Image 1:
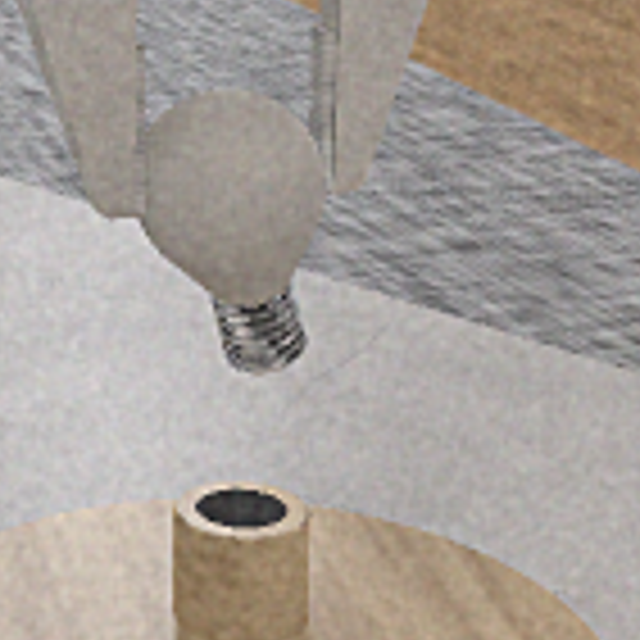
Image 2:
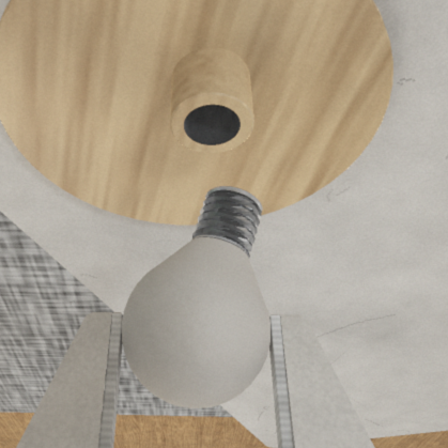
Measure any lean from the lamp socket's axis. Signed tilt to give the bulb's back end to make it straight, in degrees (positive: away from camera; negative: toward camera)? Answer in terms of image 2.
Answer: -7°
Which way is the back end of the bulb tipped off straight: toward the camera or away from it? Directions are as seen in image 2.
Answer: The back end is tipped away from the camera.
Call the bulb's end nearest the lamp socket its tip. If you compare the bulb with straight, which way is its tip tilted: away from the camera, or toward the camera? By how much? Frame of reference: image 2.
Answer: Toward the camera, 7 degrees
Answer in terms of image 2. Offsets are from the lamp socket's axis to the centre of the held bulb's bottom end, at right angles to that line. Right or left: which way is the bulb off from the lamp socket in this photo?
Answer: It's off to the right.
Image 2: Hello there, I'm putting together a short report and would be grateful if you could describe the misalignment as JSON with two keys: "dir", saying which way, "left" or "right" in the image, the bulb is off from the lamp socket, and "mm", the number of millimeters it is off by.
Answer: {"dir": "right", "mm": 4.1}
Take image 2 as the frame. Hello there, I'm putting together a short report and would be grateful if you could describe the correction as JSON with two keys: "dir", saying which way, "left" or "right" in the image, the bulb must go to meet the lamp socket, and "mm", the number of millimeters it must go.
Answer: {"dir": "left", "mm": 4.1}
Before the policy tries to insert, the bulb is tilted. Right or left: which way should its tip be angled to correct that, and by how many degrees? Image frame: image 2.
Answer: Left, 17 degrees
